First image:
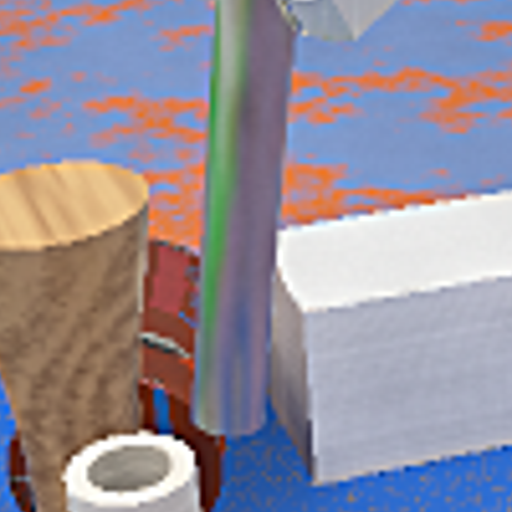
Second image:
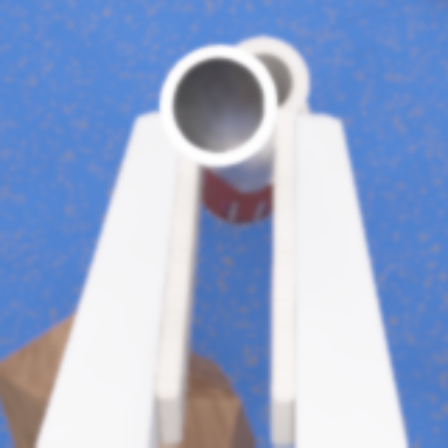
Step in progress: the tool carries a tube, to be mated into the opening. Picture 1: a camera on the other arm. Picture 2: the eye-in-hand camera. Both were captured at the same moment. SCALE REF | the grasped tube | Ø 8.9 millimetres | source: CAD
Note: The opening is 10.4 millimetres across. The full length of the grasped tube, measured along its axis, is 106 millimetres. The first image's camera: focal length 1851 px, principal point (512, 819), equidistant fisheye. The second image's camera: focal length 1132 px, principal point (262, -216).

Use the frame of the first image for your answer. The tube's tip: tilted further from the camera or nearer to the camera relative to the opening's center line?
nearer
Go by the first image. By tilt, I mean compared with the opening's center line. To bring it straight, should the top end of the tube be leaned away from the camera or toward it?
Lean it 2 degrees toward the camera.
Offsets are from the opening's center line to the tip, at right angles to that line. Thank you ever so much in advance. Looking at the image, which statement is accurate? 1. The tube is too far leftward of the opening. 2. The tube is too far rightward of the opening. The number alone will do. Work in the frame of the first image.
2
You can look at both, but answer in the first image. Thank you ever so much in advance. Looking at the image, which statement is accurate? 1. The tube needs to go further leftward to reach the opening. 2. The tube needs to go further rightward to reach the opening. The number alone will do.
1
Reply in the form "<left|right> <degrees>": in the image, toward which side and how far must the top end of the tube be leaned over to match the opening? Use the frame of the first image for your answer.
left 8
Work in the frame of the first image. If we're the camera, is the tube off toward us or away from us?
away from us
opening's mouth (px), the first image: (129, 468)
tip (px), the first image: (228, 418)
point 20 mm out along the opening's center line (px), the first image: (108, 318)
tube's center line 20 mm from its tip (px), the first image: (237, 267)
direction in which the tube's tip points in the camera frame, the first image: [-0.13, 0.76, 0.64]
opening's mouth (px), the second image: (263, 81)
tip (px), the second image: (249, 164)
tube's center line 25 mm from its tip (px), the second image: (245, 156)
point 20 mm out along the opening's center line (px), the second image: (271, 51)
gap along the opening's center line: 0.8 mm
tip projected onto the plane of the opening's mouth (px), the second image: (248, 165)
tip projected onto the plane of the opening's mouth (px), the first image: (228, 424)
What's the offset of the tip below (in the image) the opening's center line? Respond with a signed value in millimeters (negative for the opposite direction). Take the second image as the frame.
13.9
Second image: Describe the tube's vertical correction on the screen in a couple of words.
Move it up
